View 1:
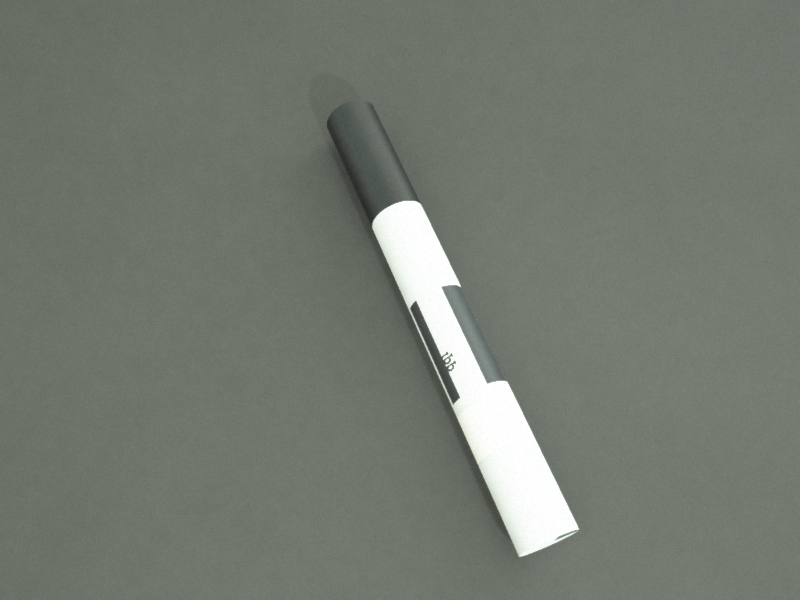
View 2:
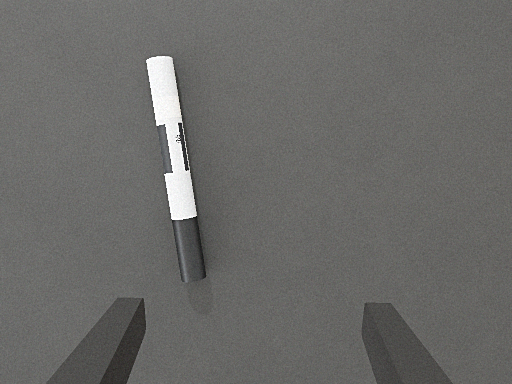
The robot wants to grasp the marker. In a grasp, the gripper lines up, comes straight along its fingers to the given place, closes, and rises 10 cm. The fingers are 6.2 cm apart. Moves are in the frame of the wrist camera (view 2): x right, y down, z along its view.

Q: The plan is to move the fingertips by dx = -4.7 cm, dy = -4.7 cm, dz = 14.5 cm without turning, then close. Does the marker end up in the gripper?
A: Yes.
